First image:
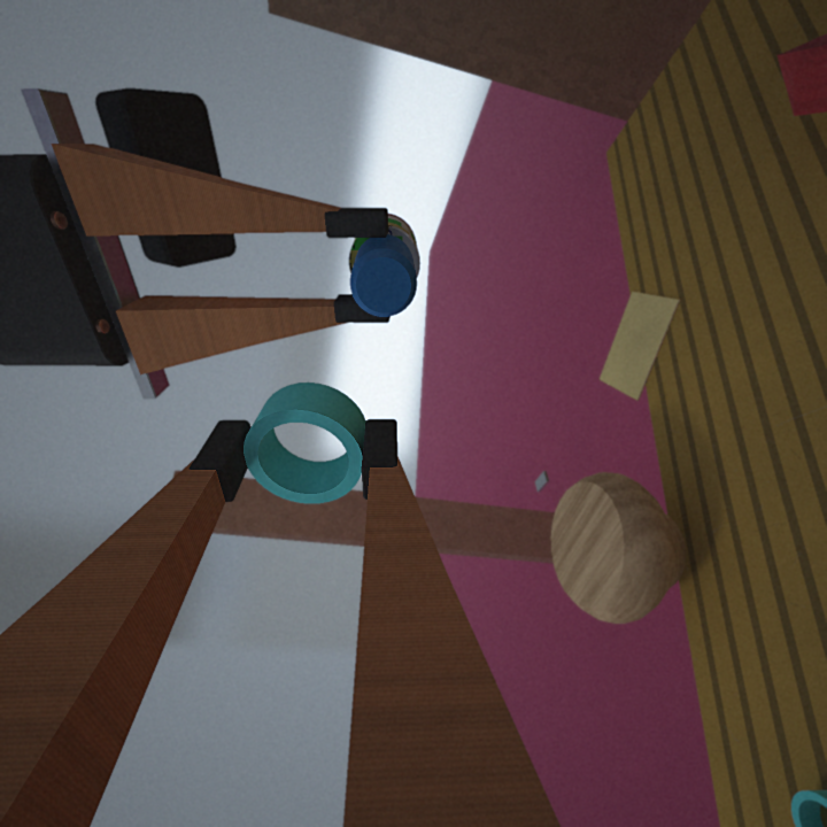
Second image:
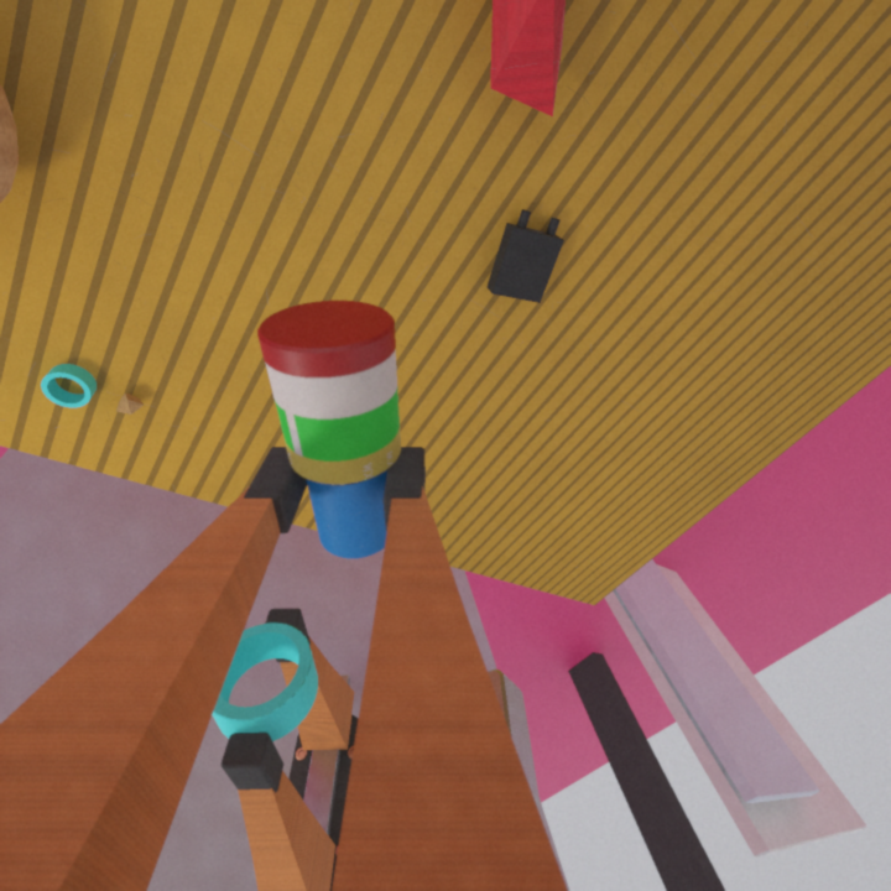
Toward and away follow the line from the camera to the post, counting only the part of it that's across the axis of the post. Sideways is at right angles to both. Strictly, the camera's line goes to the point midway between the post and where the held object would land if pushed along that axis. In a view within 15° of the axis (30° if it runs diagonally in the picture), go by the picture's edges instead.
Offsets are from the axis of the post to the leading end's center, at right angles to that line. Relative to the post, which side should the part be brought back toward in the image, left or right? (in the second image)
Right
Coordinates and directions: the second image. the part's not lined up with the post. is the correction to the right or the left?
to the right
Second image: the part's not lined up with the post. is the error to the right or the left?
to the left
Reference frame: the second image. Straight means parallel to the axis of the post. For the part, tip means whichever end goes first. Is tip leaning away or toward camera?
away
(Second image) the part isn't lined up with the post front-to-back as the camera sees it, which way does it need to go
back, away from the camera
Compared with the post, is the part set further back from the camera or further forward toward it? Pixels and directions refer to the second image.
Further forward
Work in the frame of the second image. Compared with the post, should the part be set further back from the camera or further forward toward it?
Further back
